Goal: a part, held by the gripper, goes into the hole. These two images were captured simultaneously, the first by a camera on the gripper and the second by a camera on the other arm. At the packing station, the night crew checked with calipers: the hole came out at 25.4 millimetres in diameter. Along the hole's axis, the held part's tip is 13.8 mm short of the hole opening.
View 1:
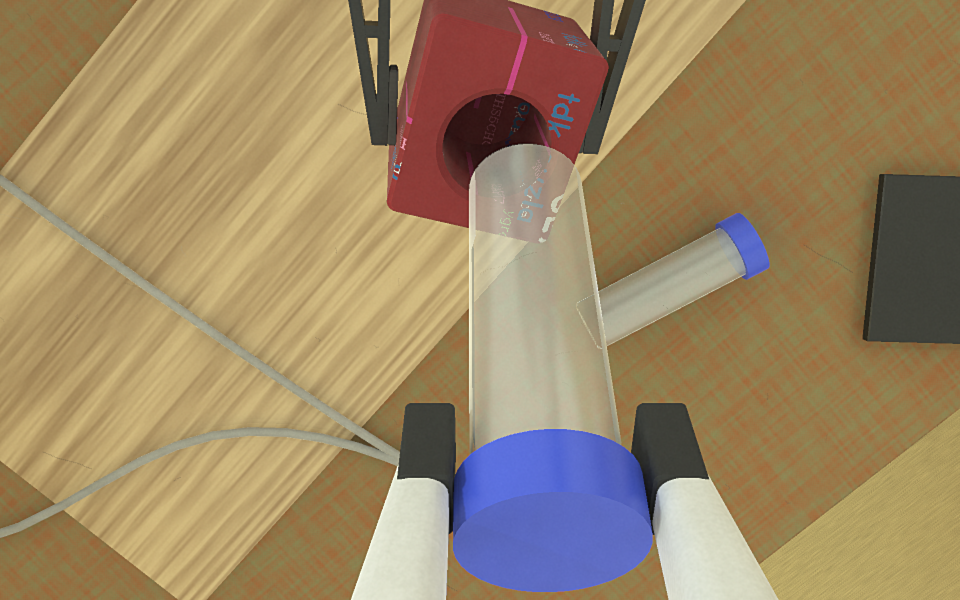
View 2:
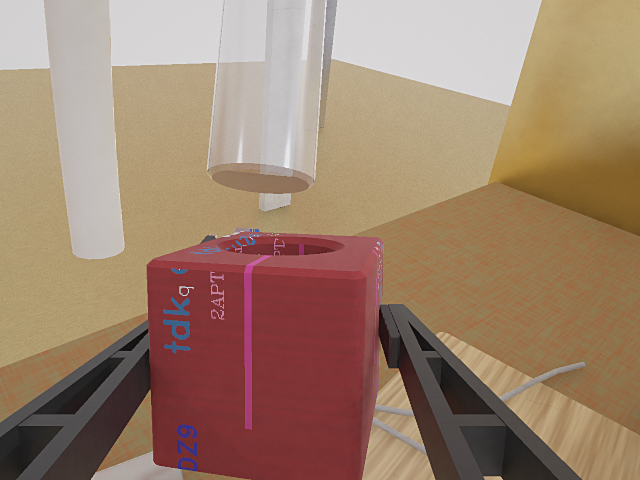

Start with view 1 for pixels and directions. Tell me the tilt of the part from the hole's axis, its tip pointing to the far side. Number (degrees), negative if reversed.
-13
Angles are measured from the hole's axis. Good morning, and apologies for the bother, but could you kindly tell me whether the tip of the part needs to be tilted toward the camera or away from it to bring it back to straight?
Away
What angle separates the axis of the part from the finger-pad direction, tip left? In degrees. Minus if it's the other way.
1
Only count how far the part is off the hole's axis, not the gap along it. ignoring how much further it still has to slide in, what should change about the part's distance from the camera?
make it closer
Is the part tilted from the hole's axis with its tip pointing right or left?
Right
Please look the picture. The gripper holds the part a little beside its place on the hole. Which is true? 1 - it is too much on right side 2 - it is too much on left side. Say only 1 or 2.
1
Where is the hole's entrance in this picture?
[497, 149]
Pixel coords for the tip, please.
[525, 188]
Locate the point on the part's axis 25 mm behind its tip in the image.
[531, 265]
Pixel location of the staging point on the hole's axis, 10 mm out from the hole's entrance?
[502, 165]
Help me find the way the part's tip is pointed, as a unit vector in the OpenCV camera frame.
[-0.01, -0.71, 0.70]
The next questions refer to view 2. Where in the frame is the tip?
[261, 182]
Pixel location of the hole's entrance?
[281, 244]
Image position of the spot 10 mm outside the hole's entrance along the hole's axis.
[281, 200]
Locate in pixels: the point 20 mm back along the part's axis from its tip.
[267, 99]
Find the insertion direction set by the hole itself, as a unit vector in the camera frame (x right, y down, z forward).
[-0.02, 0.99, 0.14]
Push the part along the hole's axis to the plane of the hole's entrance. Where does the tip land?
[261, 242]
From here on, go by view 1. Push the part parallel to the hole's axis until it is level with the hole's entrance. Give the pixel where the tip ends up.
[517, 165]
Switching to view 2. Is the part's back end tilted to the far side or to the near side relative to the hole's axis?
Far side
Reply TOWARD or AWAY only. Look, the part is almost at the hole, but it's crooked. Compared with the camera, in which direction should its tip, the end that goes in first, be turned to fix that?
AWAY
